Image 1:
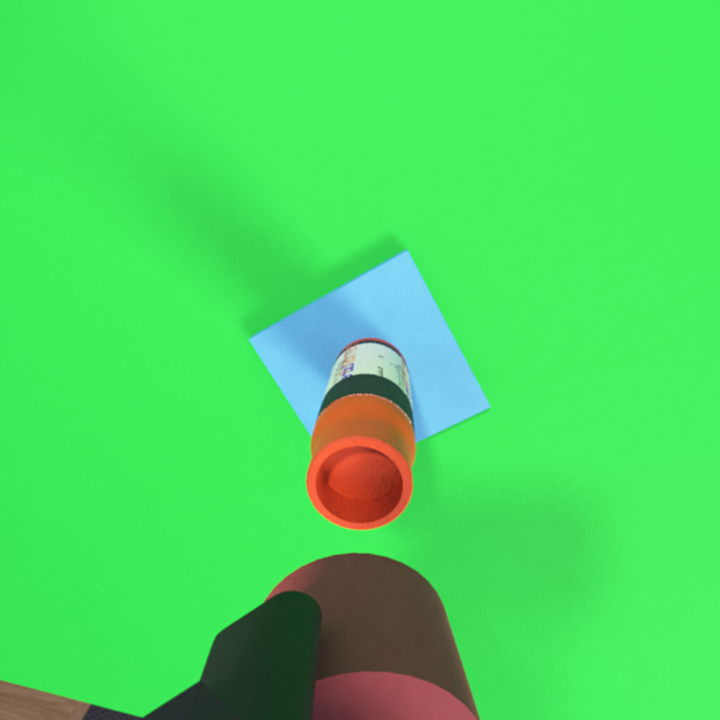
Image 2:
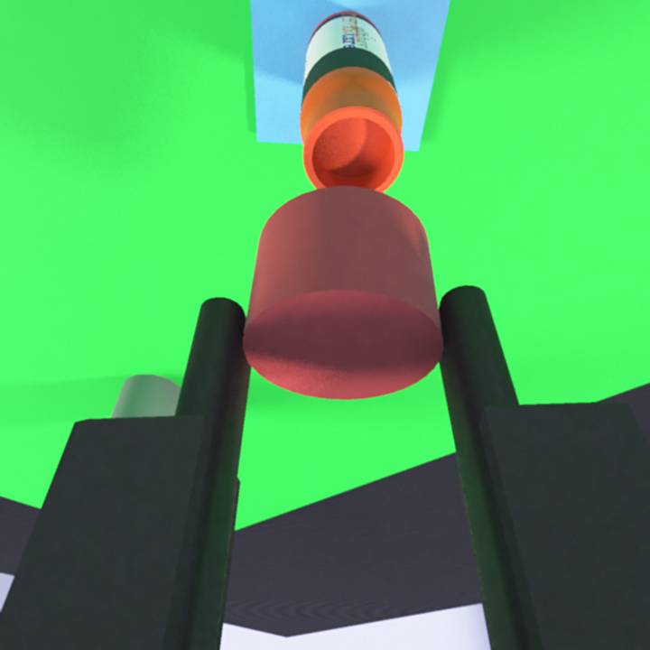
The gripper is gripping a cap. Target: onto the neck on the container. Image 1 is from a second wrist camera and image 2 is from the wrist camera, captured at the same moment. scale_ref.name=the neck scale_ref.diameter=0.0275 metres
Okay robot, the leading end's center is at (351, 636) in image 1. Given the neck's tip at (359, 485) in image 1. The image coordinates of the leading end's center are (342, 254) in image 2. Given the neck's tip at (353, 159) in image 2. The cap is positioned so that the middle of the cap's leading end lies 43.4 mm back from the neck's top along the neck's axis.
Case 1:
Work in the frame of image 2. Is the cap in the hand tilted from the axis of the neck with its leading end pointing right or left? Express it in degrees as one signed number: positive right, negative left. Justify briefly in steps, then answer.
Leading end at (342, 254)
20 mm back along its center line: (342, 335)
If it were straight, that would be at (345, 325)
The difference has a component of 3.8 px left
At about 5.67 px/mm, that's 3.8 / 5.67 = 0.7 mm
Its back end leans asin(0.7 / 20) = 2° that way, so its leading end points right
Final answer: +2
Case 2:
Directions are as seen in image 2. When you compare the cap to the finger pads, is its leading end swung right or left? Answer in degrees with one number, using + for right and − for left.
+2
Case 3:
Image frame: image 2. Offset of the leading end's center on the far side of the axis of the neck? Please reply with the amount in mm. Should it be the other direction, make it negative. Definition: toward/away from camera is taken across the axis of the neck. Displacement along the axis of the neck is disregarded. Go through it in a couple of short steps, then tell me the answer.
Image 2: leading end at (342, 254), neck at (353, 159)
Image 1: leading end at (351, 636), neck at (359, 485)
Let g be the gap along the axis, d the offset away from image 2's camera, and s the offset to the right in image 2
s ≈ -3.6 mm
In image 2 it looks 18.2 mm out along the axis: 0.45 g + 0.89 d + 0.03 s = 18.2
In image 1 it looks 25.8 mm out along the axis: 0.53 g - 0.58 d - 0.62 s = 25.8
Solving: g = 43.1 mm, d = -1.2 mm
Final answer: -1.2
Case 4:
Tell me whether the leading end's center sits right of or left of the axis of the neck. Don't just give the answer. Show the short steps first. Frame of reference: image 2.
Leading end at (342, 254), neck at (353, 159)
Gap along the axis ≈ 43.4 mm
Pushed straight on, it lands at (339, 155)
Its miss has a component of 13.4 px left
Scale that way ≈ 3.71 px/mm
Offset = 13.4 / 3.71 = 3.6 mm
Final answer: Left
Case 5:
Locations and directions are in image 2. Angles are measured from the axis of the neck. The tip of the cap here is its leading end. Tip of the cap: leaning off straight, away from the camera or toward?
Toward
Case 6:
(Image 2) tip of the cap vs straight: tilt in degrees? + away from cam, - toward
-7°
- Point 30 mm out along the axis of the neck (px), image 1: (350, 566)
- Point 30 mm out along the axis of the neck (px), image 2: (358, 222)
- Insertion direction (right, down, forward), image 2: [0.01, -0.72, 0.69]
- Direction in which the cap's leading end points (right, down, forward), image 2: [0.03, -0.81, 0.59]
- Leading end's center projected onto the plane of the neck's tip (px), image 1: (363, 498)
